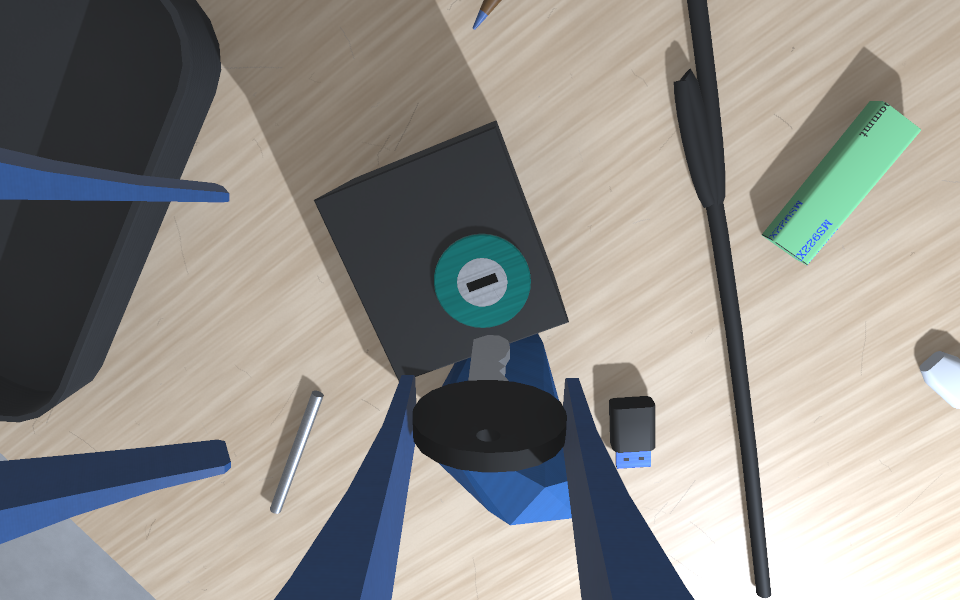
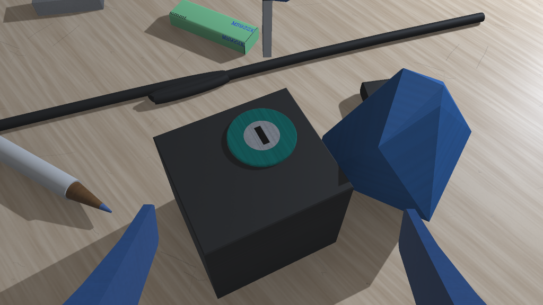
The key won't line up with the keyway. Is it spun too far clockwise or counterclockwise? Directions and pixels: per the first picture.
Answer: It's spun 22° too far clockwise.
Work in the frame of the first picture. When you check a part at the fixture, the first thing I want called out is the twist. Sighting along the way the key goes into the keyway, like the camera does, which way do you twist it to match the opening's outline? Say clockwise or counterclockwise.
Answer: counterclockwise
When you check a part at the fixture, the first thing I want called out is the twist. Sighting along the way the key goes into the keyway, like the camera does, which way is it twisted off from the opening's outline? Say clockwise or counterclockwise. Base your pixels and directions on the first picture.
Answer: clockwise
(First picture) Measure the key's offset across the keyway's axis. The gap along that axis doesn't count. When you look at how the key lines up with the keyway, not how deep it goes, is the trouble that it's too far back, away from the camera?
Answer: Yes
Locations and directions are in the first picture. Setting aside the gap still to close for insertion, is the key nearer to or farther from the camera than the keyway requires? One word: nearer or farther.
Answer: farther
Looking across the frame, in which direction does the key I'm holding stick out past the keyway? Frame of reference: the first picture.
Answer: To the right.
